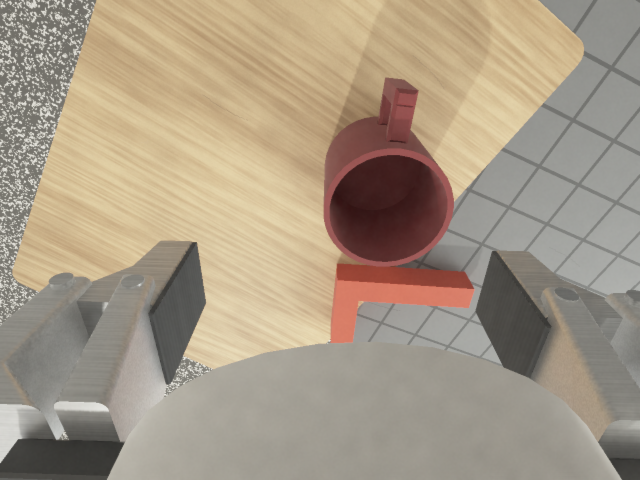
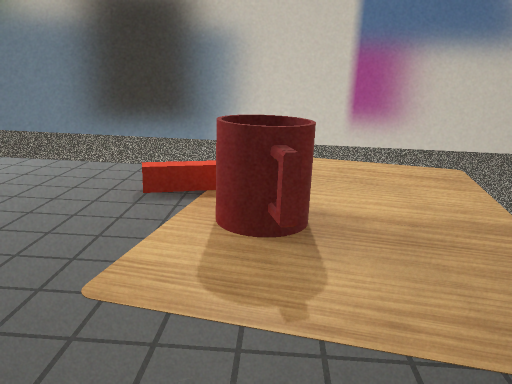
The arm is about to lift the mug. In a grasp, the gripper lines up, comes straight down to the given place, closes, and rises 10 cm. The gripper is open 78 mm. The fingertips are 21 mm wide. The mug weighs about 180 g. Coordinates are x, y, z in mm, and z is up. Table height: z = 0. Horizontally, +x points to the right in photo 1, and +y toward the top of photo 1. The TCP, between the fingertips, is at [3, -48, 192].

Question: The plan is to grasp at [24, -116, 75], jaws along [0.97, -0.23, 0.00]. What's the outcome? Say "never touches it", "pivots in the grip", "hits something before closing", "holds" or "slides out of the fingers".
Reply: slides out of the fingers
